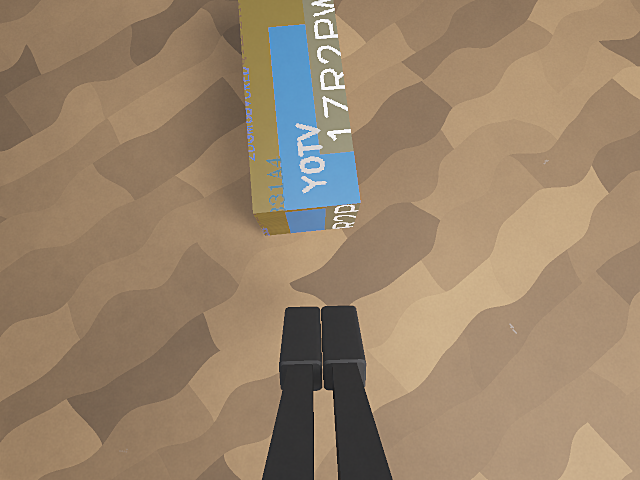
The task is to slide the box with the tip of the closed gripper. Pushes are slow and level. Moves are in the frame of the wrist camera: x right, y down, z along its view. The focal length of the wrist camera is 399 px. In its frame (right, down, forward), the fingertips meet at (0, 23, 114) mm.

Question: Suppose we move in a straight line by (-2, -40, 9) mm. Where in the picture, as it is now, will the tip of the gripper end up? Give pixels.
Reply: (312, 183)

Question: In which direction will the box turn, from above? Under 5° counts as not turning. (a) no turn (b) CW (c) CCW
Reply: a

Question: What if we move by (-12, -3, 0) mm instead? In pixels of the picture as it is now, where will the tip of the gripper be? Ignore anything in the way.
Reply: (279, 309)
